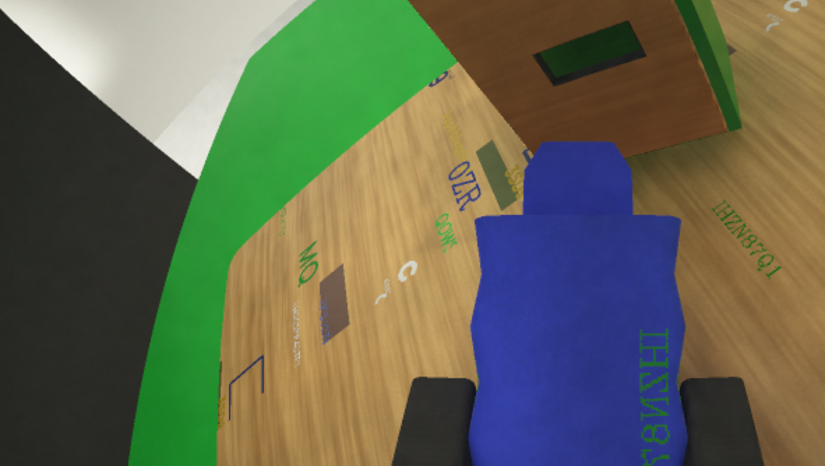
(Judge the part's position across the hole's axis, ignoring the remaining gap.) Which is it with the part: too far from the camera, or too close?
Too far from the camera, 2 mm.
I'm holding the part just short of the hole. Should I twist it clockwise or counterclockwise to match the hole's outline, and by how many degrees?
Counterclockwise, 27 degrees.
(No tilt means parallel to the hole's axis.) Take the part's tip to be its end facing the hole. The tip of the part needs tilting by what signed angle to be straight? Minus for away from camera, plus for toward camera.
-18°
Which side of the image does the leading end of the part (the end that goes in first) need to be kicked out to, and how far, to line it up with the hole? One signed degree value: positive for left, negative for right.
-5°
